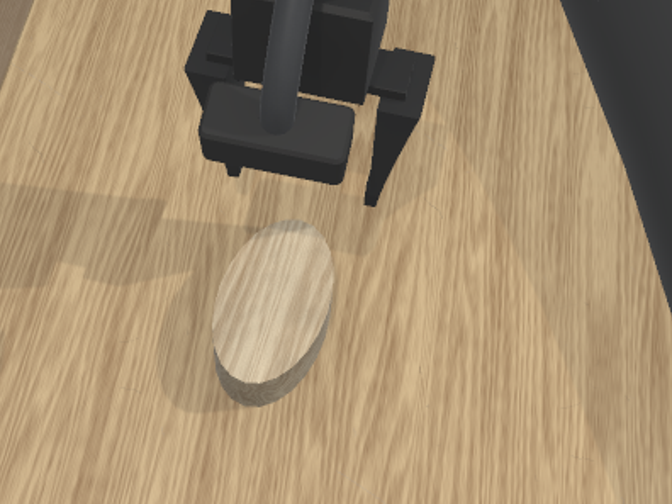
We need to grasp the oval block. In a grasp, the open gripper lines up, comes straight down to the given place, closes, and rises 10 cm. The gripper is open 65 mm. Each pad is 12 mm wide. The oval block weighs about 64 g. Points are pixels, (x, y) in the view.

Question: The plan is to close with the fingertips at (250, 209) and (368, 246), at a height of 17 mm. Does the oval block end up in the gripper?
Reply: No
